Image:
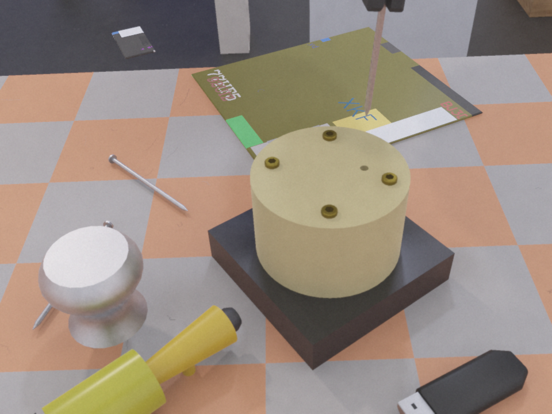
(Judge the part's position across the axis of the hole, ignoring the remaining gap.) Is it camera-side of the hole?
Yes.

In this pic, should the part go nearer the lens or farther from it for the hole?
Farther

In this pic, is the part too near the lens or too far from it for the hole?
Too near

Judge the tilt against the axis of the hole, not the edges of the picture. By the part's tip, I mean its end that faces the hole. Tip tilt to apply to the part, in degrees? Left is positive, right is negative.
-3°

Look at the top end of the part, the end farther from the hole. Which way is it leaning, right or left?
Right

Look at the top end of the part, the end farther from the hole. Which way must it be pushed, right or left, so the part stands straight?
Left

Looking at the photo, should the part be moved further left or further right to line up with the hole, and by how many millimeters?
Further right, 0.7 mm

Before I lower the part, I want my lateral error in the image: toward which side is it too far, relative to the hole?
The left.

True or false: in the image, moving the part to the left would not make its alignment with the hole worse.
False
